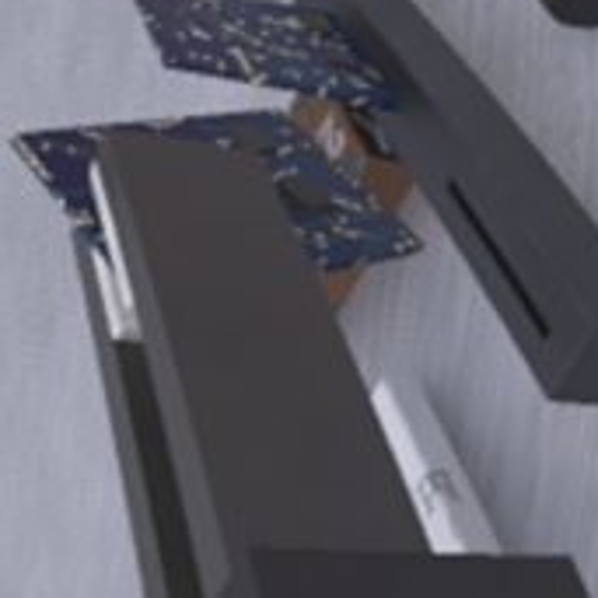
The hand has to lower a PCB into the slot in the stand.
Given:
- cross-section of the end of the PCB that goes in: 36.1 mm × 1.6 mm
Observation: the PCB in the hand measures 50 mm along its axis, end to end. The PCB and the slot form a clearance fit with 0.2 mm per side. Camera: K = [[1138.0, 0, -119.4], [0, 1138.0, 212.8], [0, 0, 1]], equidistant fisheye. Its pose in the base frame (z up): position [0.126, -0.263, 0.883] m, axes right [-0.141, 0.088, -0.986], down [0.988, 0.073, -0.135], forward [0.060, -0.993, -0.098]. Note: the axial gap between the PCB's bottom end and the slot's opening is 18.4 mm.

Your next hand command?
Swing the PCB's rear end 13° up in the image and 18° away from the camera, pivoting on its leading end. Shift the PCB 8 mm down in the image and 16 mm towards the camera. Then slide it straight in.
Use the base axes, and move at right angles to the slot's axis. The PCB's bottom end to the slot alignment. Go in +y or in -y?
+y
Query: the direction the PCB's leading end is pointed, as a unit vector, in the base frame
[-0.22, -0.29, -0.93]
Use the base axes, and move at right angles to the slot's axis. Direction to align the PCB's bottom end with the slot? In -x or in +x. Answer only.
+x
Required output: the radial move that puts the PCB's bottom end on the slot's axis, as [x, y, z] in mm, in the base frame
[7.9, 15.8, 0.0]
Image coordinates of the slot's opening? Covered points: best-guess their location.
x=495, y=253
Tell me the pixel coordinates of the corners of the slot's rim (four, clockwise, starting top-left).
x=451, y=177, x=551, y=330, x=544, y=341, x=446, y=187
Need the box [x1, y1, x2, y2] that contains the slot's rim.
[446, 177, 551, 341]
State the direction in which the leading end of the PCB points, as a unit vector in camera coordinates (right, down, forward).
[0.92, -0.12, 0.37]
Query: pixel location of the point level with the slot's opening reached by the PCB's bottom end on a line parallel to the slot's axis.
x=446, y=193
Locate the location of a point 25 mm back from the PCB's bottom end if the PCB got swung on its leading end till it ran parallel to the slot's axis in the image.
x=199, y=150
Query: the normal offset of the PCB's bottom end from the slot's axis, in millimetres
18
